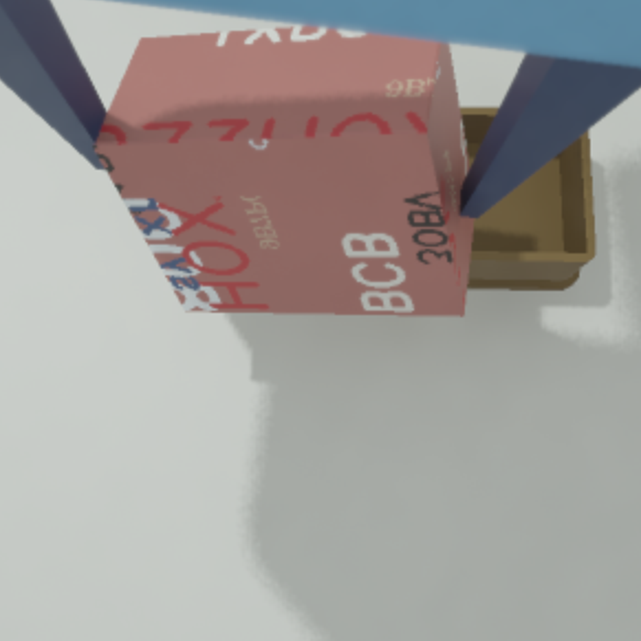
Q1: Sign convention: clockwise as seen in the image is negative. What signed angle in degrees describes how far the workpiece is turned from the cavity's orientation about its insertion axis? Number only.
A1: -7
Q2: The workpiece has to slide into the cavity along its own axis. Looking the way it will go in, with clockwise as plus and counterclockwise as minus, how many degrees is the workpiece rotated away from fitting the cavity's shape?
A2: +7°
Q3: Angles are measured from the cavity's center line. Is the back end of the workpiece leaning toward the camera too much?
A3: No
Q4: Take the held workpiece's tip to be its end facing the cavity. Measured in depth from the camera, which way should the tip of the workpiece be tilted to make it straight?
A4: Away from the camera
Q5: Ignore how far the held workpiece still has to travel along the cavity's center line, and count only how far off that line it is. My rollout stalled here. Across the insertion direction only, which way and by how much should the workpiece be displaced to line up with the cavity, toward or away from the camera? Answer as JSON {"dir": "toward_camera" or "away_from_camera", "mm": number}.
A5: {"dir": "away_from_camera", "mm": 29.7}
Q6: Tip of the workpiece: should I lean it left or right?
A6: Left.
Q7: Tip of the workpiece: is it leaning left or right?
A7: Right.
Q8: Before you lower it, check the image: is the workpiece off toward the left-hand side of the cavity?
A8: Yes
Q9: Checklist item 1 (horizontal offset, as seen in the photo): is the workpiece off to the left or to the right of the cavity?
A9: Left
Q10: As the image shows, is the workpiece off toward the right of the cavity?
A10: No
